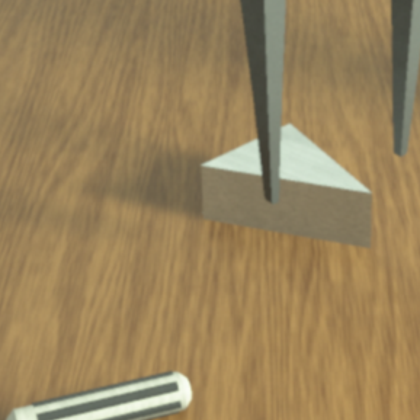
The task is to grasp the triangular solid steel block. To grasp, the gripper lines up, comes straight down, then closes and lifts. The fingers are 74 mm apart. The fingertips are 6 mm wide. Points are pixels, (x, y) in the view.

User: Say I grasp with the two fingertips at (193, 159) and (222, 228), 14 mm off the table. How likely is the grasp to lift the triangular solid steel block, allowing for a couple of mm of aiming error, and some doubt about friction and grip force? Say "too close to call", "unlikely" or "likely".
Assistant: unlikely
